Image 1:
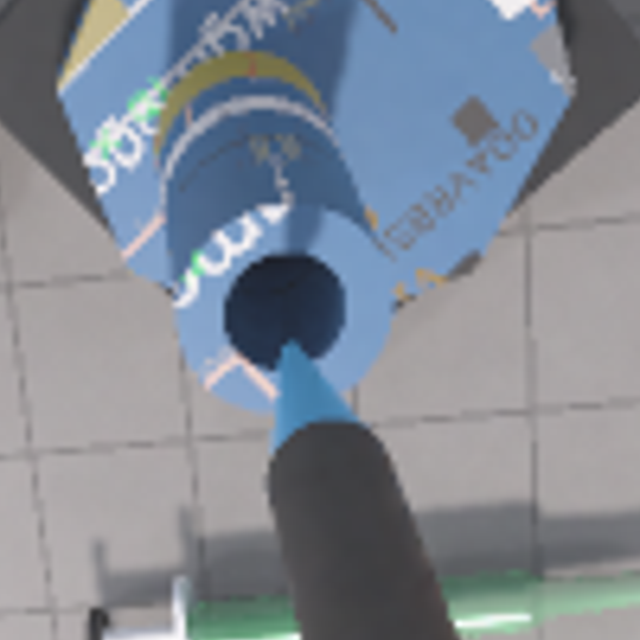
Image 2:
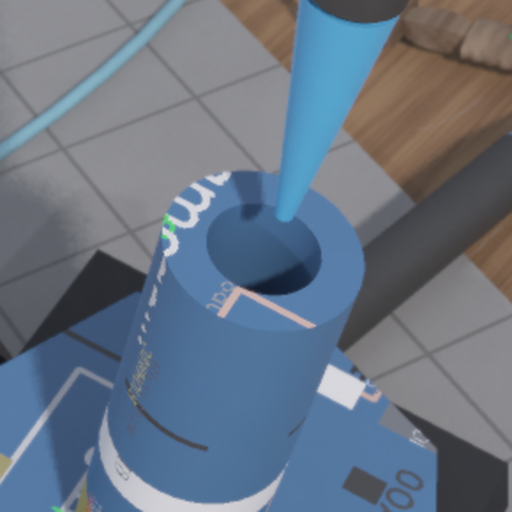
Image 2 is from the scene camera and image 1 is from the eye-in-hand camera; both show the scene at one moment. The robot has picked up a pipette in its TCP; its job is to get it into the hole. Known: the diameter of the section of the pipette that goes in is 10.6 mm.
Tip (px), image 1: (290, 352)
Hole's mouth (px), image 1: (284, 312)
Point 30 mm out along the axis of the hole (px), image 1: (314, 430)
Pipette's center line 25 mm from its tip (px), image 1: (317, 441)
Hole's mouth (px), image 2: (264, 248)
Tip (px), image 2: (284, 214)
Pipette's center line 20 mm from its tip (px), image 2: (324, 85)
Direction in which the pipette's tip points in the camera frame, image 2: [-0.28, 0.67, 0.69]
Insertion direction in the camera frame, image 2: [-0.31, 0.63, 0.72]
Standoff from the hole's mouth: 7.7 mm
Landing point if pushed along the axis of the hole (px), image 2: (268, 258)
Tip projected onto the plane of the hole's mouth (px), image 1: (283, 324)

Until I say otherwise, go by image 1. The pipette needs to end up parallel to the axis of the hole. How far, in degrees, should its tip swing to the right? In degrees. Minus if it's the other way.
+1.0

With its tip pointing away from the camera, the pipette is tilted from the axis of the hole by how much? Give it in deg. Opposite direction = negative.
+3.2

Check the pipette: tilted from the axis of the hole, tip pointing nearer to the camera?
No

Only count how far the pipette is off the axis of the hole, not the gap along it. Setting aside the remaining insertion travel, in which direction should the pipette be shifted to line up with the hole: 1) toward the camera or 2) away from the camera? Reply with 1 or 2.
1
